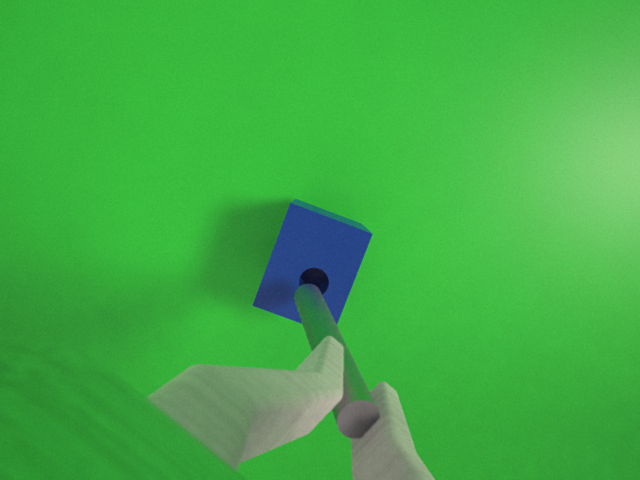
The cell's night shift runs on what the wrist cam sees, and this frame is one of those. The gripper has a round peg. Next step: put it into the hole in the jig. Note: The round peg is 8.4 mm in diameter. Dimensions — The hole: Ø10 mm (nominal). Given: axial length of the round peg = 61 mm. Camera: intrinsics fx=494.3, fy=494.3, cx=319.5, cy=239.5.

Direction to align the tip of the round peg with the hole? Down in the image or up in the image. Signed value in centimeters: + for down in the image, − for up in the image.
-0.20
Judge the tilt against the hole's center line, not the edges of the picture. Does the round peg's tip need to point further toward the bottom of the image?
Yes
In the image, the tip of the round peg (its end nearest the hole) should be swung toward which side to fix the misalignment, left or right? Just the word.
right
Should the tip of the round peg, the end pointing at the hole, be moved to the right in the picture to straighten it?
Yes
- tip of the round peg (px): (307, 296)
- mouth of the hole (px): (313, 282)
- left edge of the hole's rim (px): (298, 282)
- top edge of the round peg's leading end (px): (307, 283)
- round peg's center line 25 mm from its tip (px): (322, 333)
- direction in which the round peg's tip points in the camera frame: [-0.18, -0.27, 0.95]
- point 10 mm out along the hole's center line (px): (313, 289)
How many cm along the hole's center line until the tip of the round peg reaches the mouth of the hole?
Hard to tell when looking along the axis: roughly 0.40 to 2.20 cm. A look from the side would help.
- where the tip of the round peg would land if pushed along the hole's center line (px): (308, 288)
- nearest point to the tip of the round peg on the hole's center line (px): (313, 290)
